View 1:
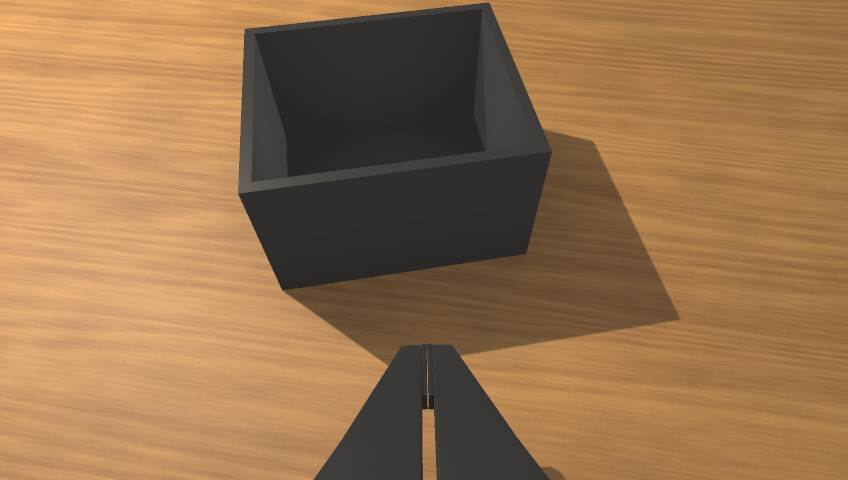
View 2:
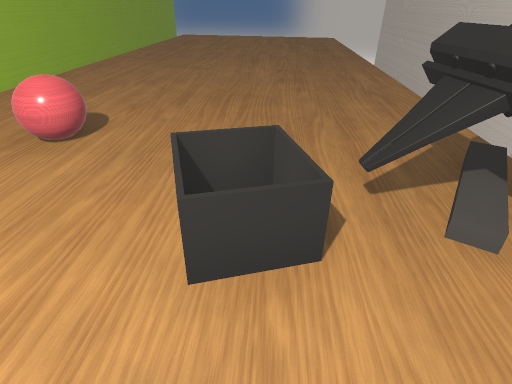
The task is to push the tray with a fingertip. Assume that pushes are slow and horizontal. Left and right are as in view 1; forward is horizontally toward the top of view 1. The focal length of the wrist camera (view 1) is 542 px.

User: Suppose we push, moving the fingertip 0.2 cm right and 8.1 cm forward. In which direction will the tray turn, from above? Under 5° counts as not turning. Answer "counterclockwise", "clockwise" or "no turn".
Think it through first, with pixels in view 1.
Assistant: The push goes from (426, 350) to (432, 146).
In view 1, it goes mostly up.
The center of mass is at (388, 153). Projected to the push's height, it's at (386, 125).
The push's line passes right of the center of mass.
Pushing up, right of the center of mass, turns it counterclockwise.
Answer: counterclockwise
